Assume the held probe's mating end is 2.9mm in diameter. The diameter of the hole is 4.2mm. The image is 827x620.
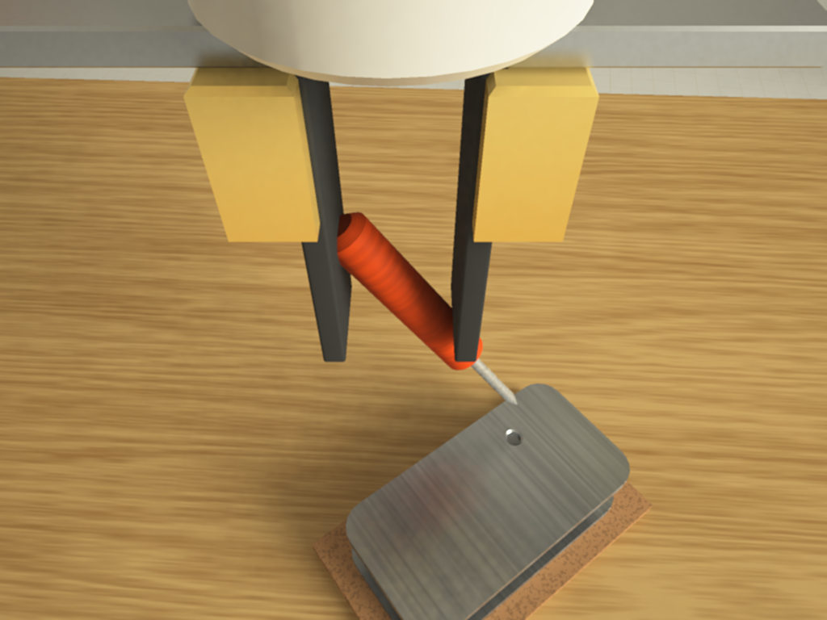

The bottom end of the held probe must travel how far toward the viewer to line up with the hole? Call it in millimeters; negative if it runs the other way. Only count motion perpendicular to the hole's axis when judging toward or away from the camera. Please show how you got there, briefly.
Leading end at (516, 404), hole at (514, 437)
Gap along the axis ≈ 11.4 mm
Pushed straight in, it lands at (511, 424)
Its miss has a component of 12.2 px away from the viewer
Scale that way ≈ 2.97 px/mm
Offset = 12.2 / 2.97 = 4.1 mm
Answer: 4.1
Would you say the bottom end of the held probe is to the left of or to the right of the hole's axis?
left
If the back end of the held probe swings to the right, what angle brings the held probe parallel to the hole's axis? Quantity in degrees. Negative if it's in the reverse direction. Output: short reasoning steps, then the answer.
Leading end at (516, 404)
50 mm back along its center line: (419, 306)
If it were straight, that would be at (543, 286)
The difference has a component of 117.2 px to the left
At about 4.4 px/mm, that's 117.2 / 4.4 = 26.6 mm
Its back end leans asin(26.6 / 50) = 32° that way, so its leading end points to the right
Answer: 32
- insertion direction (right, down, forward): [0.01, 0.64, 0.77]
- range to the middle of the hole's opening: 18.9 cm
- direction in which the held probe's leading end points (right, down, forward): [0.56, 0.55, 0.62]
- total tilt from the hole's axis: 33 deg
